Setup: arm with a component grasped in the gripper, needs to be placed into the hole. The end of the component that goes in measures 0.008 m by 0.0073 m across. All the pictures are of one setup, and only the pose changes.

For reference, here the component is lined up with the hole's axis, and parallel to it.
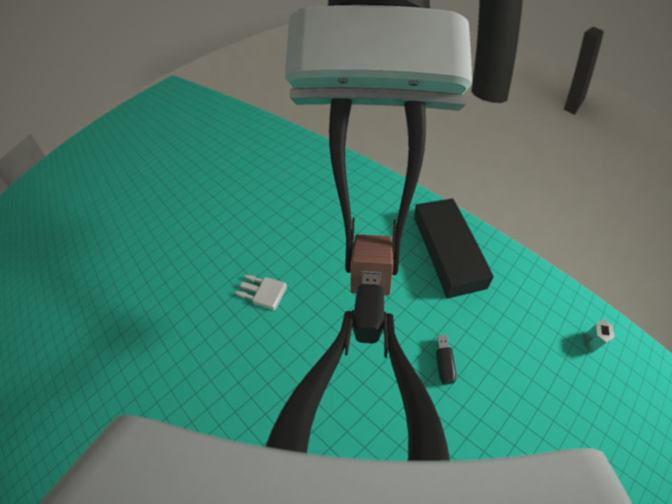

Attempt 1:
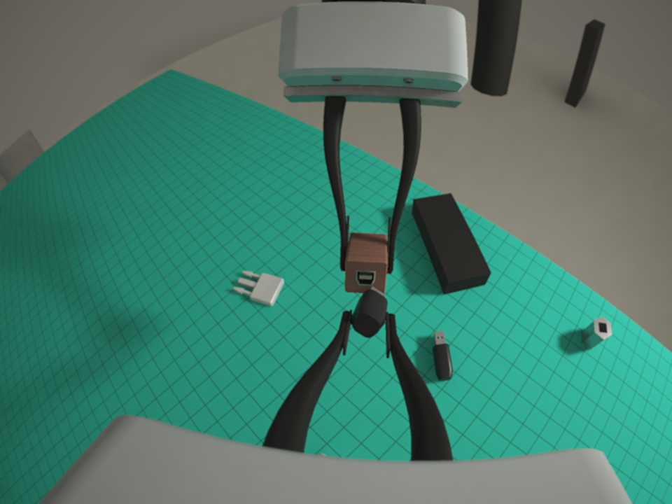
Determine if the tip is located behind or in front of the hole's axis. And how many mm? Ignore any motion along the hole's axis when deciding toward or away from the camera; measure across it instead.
Behind, 9 mm
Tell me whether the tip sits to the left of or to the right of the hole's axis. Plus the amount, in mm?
Right, 5 mm
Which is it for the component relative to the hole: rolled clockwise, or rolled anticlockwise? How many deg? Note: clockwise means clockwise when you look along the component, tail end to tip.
Clockwise, 29°
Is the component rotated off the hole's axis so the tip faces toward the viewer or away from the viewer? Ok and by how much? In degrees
Away, 21°
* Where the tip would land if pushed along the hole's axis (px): (375, 293)

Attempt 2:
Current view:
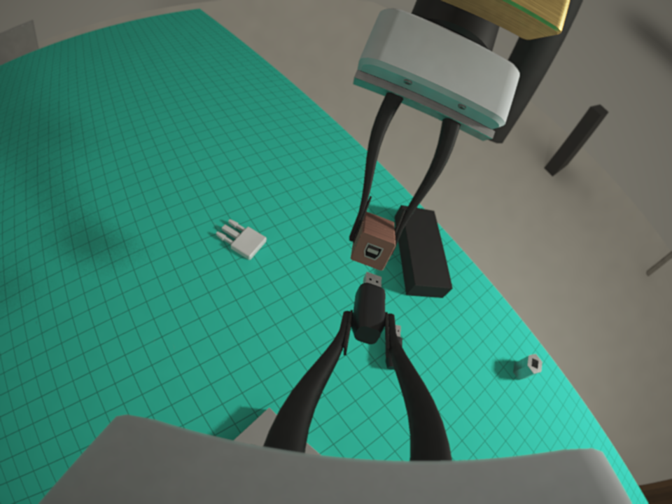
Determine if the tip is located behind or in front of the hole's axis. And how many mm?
0 mm
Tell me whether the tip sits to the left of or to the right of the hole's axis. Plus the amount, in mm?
0 mm
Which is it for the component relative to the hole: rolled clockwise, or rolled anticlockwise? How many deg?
0°
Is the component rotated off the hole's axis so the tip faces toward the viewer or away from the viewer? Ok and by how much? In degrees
0°
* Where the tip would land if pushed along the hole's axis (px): (372, 251)

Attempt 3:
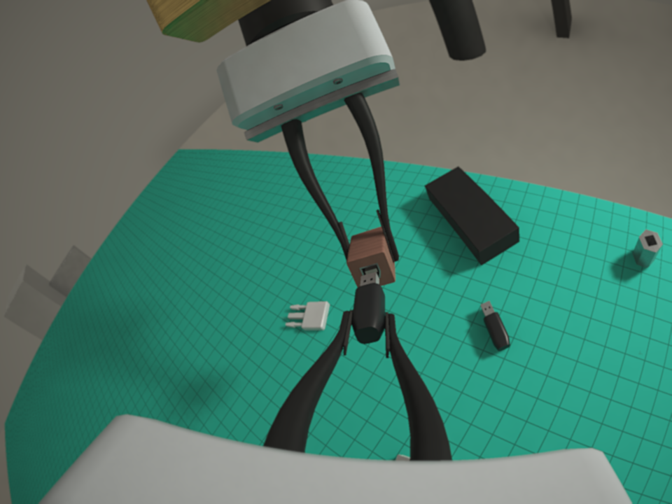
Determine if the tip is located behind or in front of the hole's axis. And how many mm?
0 mm
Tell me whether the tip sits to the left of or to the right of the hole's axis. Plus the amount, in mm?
0 mm
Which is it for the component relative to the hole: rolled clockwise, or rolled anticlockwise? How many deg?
0°
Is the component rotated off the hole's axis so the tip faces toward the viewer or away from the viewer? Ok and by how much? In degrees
0°
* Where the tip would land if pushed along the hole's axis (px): (371, 272)

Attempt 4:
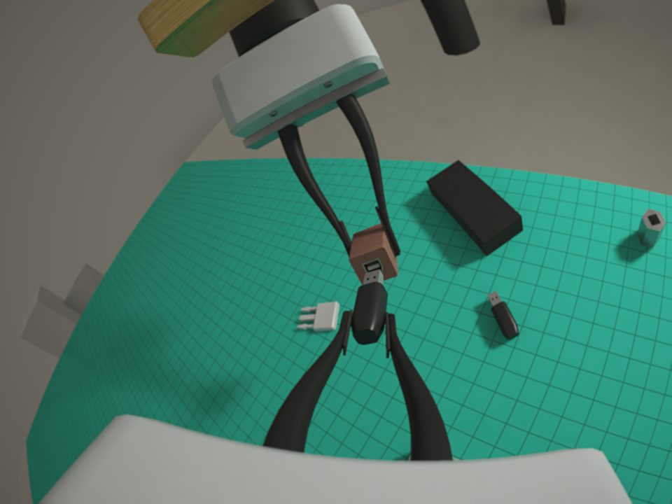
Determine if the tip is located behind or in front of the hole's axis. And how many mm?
In front, 2 mm
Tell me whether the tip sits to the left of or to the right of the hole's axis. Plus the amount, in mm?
Right, 1 mm
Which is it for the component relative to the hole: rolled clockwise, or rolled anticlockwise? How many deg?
0°
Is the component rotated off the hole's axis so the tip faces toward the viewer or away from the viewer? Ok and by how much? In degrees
Toward, 4°
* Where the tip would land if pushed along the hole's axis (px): (375, 264)

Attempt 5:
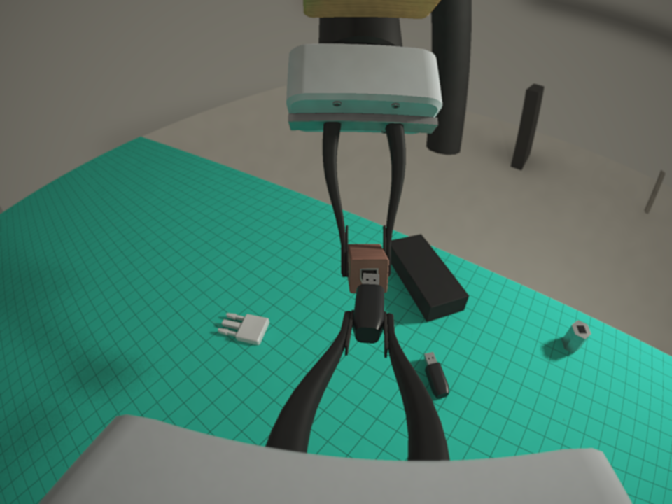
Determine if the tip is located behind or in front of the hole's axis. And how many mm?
In front, 3 mm
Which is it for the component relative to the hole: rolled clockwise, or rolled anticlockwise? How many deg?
0°
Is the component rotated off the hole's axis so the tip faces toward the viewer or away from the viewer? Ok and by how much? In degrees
Toward, 10°
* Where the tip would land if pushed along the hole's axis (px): (368, 271)

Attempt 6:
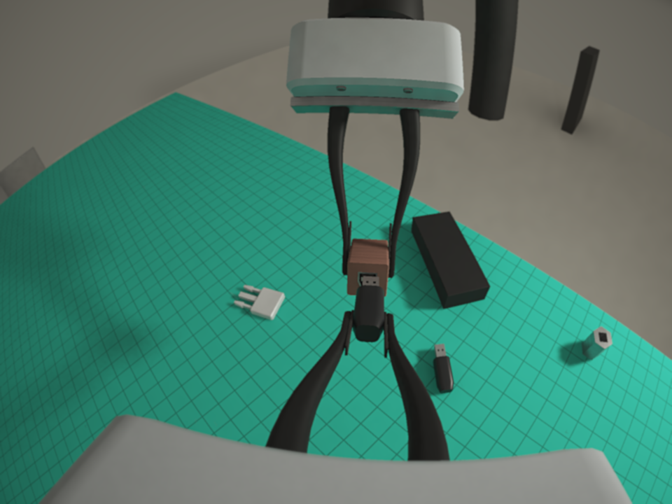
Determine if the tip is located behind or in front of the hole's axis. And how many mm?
0 mm
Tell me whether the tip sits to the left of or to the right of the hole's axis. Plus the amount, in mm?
Right, 2 mm
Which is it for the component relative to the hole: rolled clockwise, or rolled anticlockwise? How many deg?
0°
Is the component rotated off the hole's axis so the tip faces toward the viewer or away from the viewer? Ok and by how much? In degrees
0°
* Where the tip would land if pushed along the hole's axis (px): (371, 280)

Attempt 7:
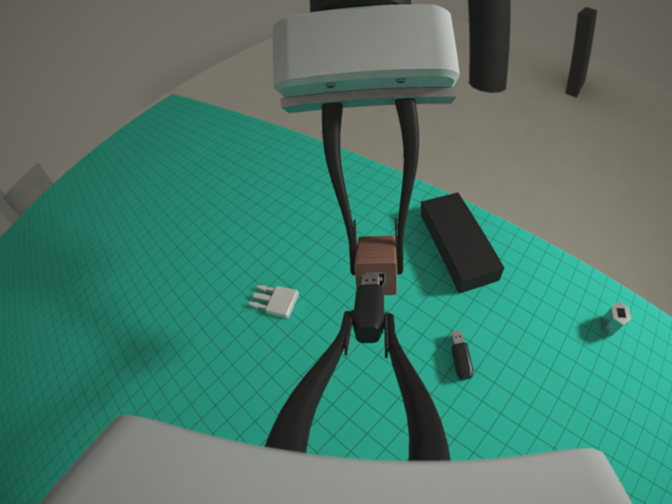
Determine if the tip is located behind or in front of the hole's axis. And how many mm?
0 mm
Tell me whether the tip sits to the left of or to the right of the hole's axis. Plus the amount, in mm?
Left, 3 mm
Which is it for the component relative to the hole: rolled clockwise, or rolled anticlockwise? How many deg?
Anticlockwise, 2°
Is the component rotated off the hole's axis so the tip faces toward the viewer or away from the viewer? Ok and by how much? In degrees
0°
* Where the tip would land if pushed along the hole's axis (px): (371, 279)
